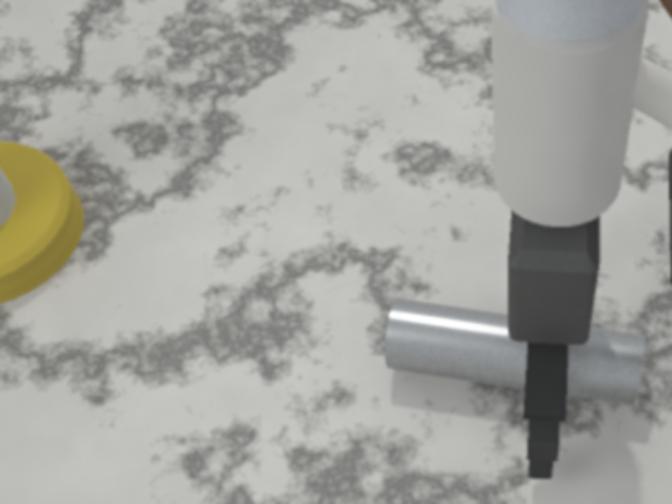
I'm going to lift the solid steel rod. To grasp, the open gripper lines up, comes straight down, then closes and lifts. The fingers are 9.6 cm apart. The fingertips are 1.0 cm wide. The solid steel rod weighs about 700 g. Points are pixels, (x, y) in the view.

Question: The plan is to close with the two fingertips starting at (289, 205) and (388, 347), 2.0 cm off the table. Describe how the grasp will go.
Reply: A finger hits the solid steel rod on the way in.
